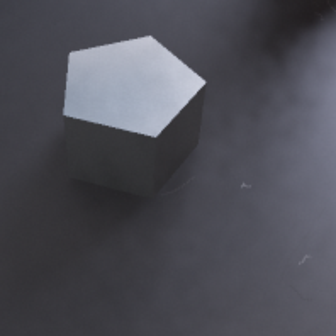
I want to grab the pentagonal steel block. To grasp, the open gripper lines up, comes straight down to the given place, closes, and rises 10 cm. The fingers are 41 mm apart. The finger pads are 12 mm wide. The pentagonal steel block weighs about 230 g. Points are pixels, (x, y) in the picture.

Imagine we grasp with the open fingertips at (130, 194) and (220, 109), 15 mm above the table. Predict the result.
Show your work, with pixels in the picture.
Way in: clear.
The fingers overlap it by 12 mm from their tips.
Width at the pads: 27 mm
Once gripped, the pads press on it about 20° from head-on.
Weight: about 230 g
Center of mass: (128, 114), 17 mm horizontally from the middle of where it's gripped
The pads can hold that.
Answer: It's held firmly, and lifts cleanly.
